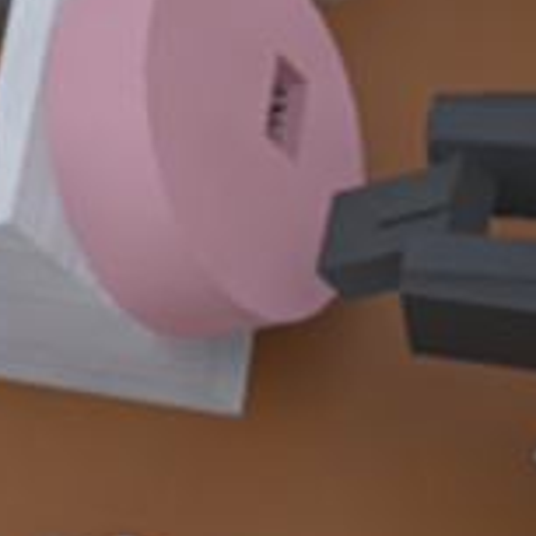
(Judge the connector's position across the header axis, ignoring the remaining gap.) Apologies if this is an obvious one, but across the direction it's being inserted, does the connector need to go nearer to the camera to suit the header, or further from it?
further
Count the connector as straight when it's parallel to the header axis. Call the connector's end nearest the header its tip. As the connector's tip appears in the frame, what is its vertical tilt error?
Tip tilted down
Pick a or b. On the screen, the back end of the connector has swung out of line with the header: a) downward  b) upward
b
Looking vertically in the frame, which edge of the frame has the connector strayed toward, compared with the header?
The bottom edge
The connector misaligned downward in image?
Yes
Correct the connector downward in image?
No
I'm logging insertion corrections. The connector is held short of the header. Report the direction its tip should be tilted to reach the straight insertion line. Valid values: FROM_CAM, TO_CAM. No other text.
TO_CAM
